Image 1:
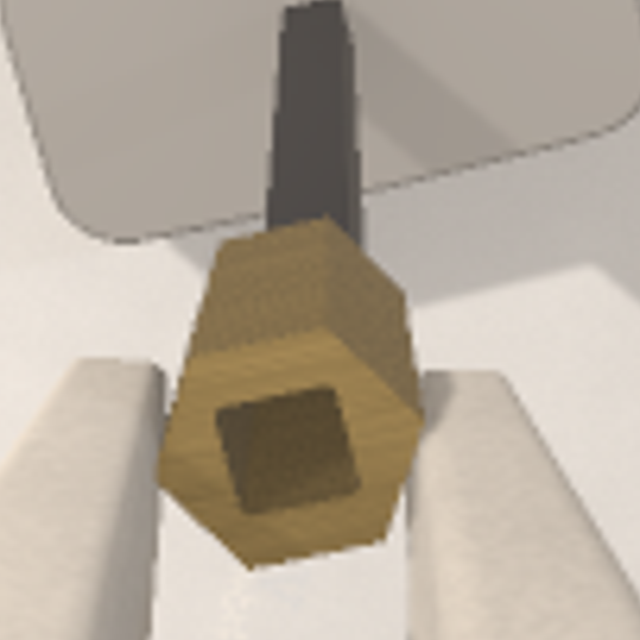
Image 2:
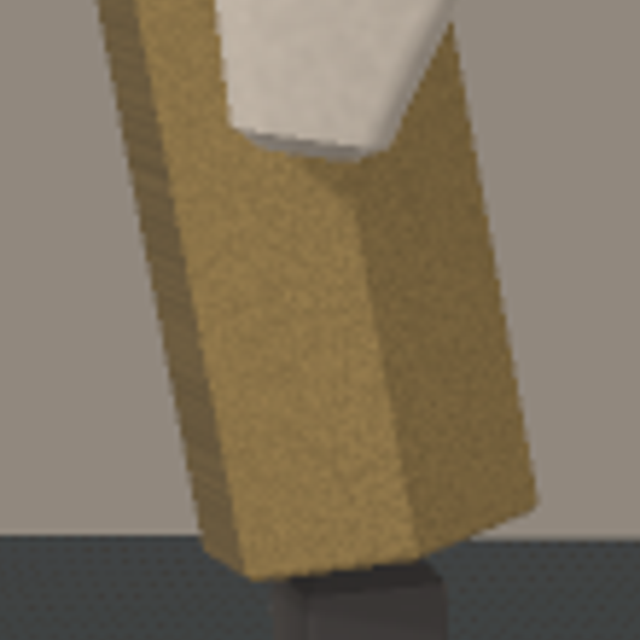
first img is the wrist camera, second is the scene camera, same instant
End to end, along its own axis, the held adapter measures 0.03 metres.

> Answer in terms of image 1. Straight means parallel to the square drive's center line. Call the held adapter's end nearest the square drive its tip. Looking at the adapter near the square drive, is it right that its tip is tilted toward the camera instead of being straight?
No

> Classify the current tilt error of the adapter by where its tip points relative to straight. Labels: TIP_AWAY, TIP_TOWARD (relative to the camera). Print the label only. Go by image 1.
TIP_AWAY

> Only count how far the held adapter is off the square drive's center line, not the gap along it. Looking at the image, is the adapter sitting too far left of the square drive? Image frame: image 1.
Yes

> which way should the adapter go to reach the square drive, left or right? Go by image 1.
right

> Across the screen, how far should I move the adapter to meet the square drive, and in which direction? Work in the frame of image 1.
1.3 mm to the right
